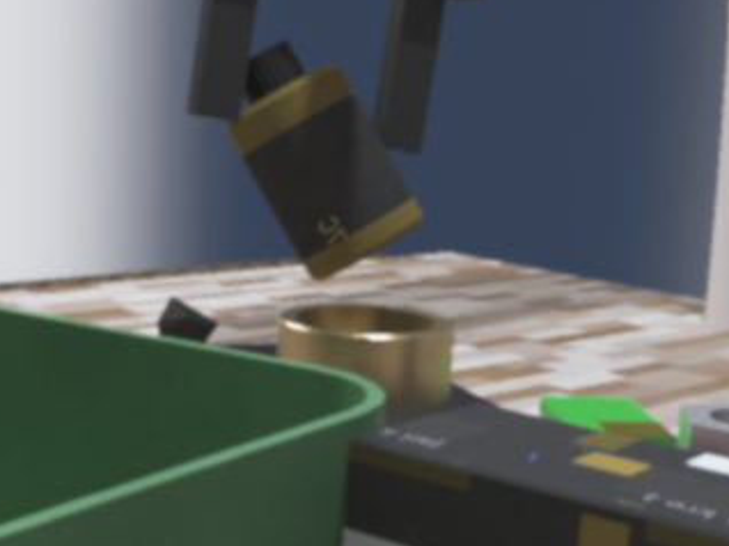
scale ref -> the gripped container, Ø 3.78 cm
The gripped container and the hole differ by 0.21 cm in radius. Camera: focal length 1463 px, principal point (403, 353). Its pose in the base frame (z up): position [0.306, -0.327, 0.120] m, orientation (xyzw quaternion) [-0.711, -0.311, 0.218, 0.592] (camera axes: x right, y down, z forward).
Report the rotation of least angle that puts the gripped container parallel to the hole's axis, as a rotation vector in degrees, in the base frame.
[-21, 25, 0]
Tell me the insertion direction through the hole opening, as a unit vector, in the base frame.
[0.00, 0.00, -1.00]
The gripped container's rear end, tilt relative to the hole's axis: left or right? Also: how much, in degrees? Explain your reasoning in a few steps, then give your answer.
Bottom at (370, 252)
50 mm back along its center line: (284, 101)
If it were straight, that would be at (379, 79)
The difference has a component of 93.7 px left
At about 3.48 px/mm, that's 93.7 / 3.48 = 26.9 mm
Its rear end leans asin(26.9 / 50) = 33° that way, so its bottom points right
Answer: 33° left
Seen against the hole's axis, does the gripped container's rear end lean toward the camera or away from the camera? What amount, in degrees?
4° away
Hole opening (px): (366, 319)
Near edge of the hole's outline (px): (366, 332)
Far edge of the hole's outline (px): (367, 306)
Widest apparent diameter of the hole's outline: 142 px
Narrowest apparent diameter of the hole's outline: 26 px
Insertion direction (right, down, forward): [-0.06, 0.98, 0.20]
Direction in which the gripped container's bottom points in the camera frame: [0.49, 0.86, 0.13]
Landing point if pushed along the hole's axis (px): (366, 318)
